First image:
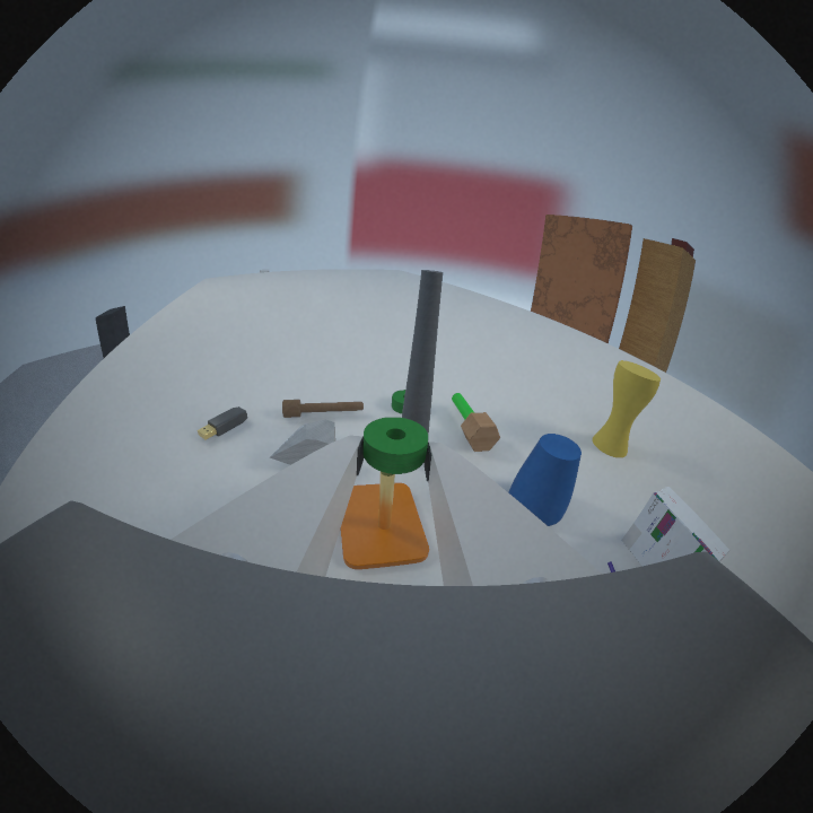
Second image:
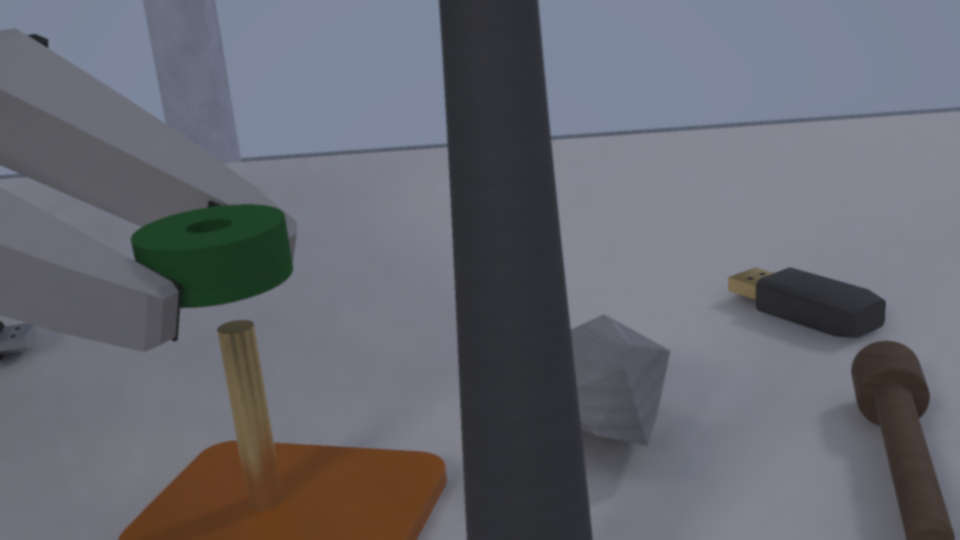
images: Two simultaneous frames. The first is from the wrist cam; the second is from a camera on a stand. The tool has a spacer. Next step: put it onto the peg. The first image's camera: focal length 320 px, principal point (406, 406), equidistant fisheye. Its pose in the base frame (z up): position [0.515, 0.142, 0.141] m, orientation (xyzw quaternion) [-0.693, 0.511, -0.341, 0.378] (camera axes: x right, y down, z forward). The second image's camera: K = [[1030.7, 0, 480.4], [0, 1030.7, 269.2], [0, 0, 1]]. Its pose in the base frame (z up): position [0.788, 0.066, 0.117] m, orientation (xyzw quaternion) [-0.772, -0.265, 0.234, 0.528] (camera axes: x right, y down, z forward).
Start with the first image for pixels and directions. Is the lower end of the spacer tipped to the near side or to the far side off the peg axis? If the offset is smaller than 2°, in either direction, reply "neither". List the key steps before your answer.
If it were straight, the spacer would be seen about 53° from end-on
It's seen about 52° from end-on
Its top leans 53 - 52 = 1° to the near side, so its lower end points to the far side
So: neither
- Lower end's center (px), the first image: (394, 453)
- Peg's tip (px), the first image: (387, 471)
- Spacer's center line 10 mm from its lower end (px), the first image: (396, 435)
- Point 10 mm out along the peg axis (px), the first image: (389, 454)
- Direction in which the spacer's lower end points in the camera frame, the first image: [-0.09, 0.87, 0.49]
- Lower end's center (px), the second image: (219, 280)
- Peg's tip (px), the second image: (235, 326)
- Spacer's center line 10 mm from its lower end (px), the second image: (209, 230)
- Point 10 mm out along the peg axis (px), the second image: (227, 278)
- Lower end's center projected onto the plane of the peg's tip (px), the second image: (228, 331)
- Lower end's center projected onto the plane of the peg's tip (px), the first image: (393, 471)

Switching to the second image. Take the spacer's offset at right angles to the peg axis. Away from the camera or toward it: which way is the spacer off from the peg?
toward

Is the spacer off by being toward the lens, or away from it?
Toward the lens, 1.8 mm.

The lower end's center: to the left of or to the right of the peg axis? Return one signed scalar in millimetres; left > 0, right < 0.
1.6

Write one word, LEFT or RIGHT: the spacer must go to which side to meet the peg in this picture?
RIGHT
